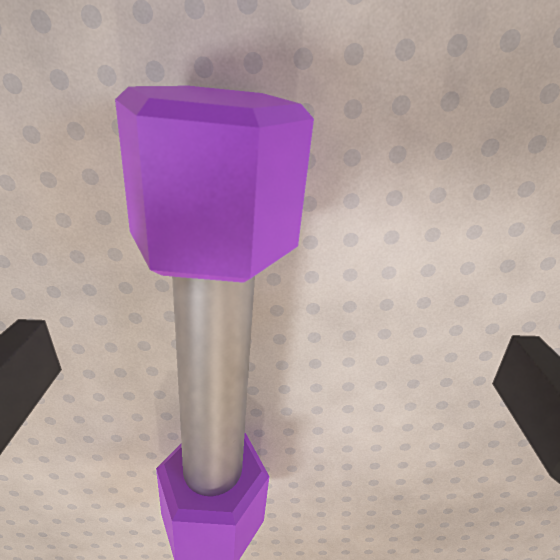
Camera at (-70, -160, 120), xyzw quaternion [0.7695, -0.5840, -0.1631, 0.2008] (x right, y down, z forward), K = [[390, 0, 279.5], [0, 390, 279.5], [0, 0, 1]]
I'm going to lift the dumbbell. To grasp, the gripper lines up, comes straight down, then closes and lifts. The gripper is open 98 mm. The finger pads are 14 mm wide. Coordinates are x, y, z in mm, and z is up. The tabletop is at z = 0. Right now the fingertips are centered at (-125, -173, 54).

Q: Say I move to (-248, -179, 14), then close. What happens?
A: It swings in the fingers, since they grip too far from its center of mass.
